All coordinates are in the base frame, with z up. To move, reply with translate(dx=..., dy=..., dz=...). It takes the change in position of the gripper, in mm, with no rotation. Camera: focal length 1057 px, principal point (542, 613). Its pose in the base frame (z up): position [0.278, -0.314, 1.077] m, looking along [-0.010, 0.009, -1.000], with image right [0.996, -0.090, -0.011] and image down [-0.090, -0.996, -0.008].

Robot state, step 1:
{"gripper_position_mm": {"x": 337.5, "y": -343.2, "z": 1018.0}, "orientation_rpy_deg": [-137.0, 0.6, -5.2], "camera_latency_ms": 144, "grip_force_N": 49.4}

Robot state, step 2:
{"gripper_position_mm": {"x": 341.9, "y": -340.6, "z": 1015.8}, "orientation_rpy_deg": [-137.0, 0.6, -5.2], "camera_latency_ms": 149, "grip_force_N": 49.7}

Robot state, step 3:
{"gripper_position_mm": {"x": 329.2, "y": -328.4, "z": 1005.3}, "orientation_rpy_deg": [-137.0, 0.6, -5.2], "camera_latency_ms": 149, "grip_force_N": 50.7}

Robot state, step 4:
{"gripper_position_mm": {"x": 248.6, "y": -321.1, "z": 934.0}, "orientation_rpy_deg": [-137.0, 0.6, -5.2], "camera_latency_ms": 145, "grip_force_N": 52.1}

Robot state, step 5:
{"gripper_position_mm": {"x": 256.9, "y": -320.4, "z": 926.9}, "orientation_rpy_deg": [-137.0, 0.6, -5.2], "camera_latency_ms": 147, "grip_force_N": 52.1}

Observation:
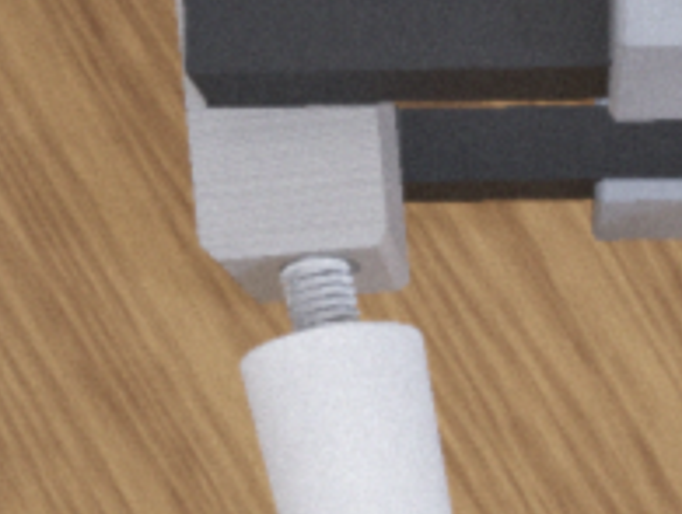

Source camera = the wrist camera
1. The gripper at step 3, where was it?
{"x": 329.2, "y": -328.4, "z": 1005.3}
